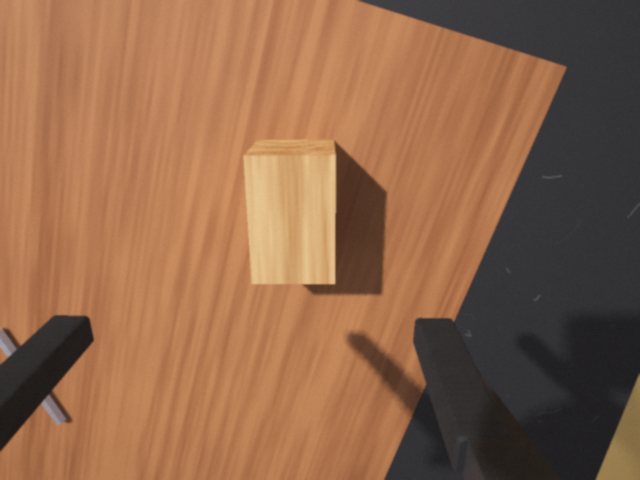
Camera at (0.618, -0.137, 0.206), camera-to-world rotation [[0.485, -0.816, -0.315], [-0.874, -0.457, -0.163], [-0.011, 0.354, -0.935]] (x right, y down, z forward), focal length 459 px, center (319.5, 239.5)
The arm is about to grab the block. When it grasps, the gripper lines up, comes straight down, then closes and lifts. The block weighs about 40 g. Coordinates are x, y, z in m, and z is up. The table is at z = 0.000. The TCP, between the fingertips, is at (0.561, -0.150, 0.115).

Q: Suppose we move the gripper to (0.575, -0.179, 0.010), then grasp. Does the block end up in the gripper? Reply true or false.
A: false

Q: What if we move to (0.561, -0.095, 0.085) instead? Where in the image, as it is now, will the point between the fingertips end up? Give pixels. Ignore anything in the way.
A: (86, 182)

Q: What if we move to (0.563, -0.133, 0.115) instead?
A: (187, 287)

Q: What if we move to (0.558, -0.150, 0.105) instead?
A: (254, 313)

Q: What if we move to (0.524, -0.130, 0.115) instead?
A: (112, 405)

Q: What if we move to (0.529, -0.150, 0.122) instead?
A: (189, 445)

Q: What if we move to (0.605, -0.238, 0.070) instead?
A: (580, 267)

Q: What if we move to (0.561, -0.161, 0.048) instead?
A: (305, 243)

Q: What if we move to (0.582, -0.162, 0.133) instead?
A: (346, 318)
